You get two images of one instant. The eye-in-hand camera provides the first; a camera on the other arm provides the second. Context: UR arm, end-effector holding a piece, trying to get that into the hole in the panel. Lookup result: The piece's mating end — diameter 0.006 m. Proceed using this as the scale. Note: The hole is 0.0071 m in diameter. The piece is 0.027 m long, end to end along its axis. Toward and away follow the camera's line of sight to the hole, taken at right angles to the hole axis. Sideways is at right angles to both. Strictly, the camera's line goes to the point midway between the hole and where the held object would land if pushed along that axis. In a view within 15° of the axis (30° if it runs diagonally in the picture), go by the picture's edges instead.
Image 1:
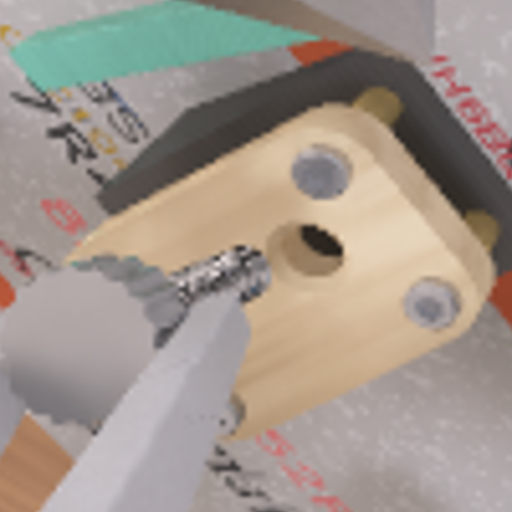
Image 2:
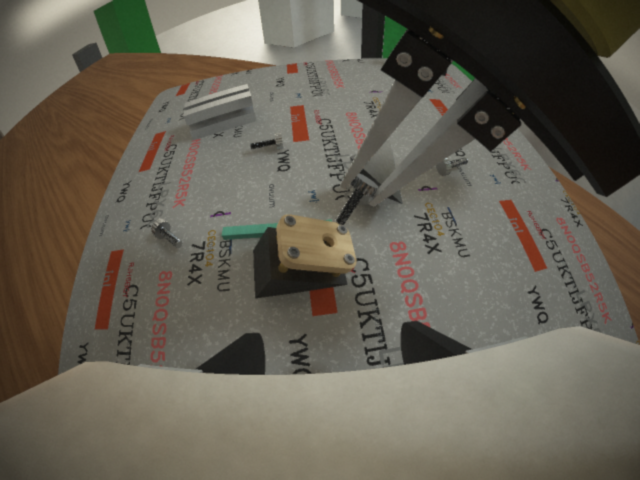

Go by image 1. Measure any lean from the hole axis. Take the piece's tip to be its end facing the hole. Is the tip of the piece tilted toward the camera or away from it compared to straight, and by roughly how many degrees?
Away from the camera, 14.2°

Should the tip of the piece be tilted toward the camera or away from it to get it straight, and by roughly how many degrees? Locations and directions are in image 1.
Toward the camera, 14.2°

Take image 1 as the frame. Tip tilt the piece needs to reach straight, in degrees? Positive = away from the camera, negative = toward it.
-14.2°

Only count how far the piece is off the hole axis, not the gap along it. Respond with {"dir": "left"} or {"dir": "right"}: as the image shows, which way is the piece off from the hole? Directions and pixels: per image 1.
{"dir": "left"}

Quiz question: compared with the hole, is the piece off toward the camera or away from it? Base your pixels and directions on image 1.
Toward it

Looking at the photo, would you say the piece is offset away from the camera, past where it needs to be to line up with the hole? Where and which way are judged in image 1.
No

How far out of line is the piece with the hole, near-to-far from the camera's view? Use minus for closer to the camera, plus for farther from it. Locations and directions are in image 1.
-2.9 mm

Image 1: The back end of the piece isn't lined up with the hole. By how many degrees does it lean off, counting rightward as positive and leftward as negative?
-13.9°
